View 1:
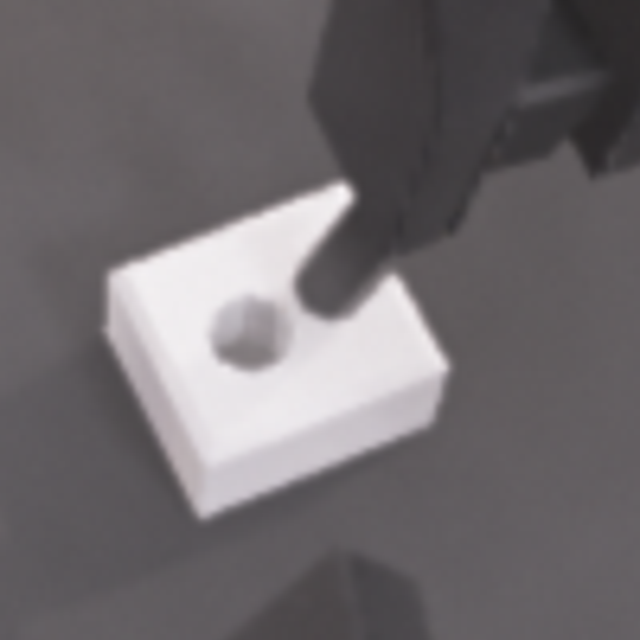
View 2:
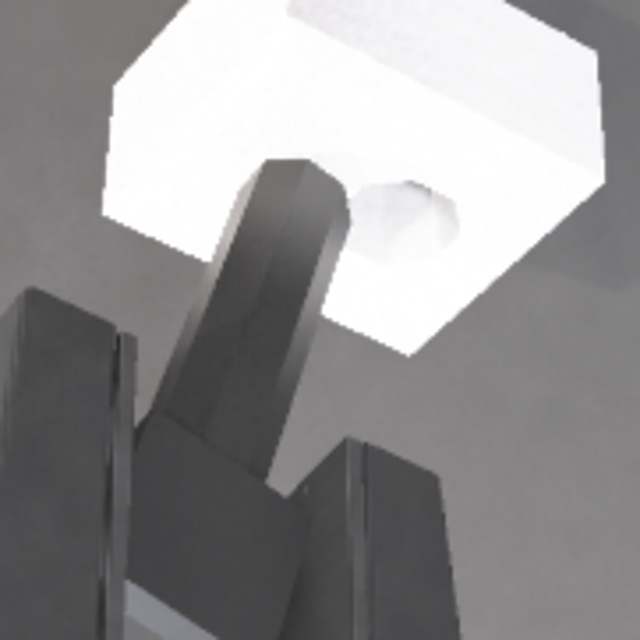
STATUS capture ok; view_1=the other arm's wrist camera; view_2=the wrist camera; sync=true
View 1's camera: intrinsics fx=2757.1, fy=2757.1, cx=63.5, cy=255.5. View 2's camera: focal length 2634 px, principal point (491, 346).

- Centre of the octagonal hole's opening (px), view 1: (250, 332)
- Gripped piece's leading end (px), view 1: (325, 290)
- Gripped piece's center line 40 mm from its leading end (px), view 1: (511, 68)
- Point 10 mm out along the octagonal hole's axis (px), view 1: (257, 282)
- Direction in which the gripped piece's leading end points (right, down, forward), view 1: [-0.30, 0.46, 0.83]
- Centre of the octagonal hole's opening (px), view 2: (398, 226)
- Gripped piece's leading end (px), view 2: (296, 204)
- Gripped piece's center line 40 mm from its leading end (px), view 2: (144, 614)
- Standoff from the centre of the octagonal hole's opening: 2.0 mm
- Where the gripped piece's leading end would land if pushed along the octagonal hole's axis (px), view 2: (296, 180)
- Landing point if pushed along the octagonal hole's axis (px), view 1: (323, 300)
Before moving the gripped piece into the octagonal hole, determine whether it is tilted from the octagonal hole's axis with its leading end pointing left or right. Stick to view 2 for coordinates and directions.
Right
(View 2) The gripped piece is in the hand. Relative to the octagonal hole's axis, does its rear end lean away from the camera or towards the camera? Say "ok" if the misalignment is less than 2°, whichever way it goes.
Towards
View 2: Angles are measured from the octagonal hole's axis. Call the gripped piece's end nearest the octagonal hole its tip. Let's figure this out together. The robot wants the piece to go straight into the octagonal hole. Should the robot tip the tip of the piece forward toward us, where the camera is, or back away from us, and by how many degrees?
Forward toward us, 14 degrees.
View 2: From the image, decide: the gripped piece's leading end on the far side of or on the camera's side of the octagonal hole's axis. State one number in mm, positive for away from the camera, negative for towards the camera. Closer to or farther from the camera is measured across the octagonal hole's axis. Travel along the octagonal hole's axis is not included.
-4.1
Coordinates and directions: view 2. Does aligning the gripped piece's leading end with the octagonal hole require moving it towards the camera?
No
